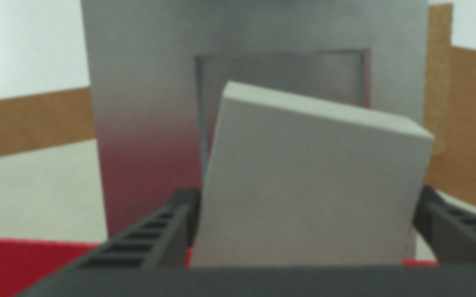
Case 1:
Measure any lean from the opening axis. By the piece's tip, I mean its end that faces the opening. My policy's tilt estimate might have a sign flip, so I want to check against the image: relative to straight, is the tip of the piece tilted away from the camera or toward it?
The tip is tilted away from the camera.
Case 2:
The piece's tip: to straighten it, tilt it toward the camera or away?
Toward, by 7°.
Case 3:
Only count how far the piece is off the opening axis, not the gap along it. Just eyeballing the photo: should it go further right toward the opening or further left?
It should go further left.
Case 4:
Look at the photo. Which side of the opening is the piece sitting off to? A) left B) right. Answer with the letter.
B
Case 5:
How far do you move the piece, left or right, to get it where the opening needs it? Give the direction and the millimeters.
0.8 mm left
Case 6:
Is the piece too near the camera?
Yes
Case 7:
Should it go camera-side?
No.
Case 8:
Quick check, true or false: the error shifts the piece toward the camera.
True
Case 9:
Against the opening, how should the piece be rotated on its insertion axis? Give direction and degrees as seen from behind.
Anticlockwise 13°
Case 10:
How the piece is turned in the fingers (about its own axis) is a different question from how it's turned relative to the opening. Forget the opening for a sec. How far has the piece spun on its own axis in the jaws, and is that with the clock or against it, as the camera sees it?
12 degrees with the clock
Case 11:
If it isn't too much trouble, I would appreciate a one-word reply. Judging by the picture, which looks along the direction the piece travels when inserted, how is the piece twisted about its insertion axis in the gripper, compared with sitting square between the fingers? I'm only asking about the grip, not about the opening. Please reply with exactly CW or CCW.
CW
